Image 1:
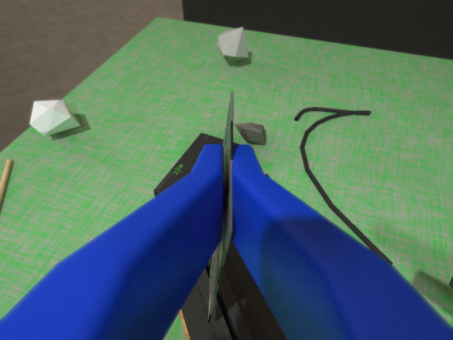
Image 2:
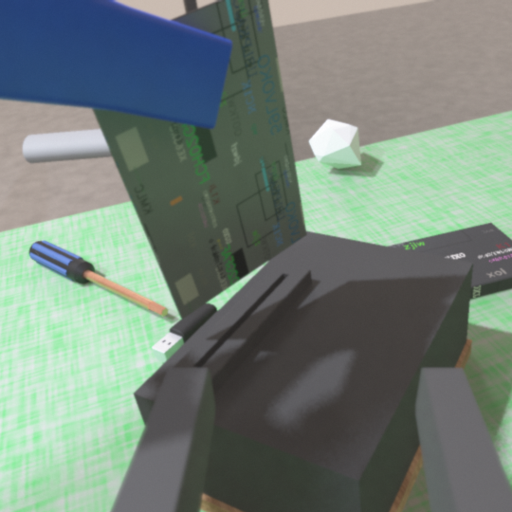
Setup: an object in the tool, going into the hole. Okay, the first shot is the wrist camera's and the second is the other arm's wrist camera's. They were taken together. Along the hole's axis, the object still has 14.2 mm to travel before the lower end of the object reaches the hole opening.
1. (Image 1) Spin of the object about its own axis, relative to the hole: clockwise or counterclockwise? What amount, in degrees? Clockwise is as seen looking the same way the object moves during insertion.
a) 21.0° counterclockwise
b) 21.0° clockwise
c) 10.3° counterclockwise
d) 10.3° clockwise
b

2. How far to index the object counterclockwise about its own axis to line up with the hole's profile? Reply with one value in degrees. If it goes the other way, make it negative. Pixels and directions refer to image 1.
21.0

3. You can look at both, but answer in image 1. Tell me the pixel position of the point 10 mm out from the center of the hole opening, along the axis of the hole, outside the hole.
(215, 277)

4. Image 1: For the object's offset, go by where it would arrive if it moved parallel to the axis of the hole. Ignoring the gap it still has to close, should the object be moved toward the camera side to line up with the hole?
Yes

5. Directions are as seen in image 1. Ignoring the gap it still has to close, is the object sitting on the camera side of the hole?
No

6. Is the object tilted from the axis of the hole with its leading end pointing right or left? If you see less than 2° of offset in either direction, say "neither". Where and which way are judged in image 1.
left

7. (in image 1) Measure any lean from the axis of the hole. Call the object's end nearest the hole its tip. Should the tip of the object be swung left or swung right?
It should be swung right.

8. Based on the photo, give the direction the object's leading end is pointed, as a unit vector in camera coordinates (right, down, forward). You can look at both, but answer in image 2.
[0.11, 0.71, 0.70]

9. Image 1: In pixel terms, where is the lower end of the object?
(211, 264)

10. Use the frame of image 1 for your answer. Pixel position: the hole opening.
(215, 288)

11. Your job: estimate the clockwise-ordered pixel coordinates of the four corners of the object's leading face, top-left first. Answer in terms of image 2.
(184, 316), (302, 236), (304, 237), (185, 317)

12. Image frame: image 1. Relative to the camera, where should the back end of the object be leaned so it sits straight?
Away from the camera

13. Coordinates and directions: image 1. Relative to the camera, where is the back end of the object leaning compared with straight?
Toward the camera

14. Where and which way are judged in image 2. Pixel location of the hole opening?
(245, 316)

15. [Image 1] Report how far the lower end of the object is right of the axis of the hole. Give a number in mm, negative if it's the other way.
-1

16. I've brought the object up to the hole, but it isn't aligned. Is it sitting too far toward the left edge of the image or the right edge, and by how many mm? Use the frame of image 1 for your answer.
The left edge, 1 mm

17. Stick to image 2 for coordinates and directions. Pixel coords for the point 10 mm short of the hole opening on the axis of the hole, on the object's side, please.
(241, 292)

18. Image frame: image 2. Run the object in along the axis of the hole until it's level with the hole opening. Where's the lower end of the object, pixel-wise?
(253, 307)

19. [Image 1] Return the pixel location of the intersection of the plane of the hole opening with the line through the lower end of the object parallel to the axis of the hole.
(212, 279)

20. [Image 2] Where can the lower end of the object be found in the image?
(247, 274)

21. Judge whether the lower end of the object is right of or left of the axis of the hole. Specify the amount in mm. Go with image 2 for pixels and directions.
3 mm right

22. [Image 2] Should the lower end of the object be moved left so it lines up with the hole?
yes
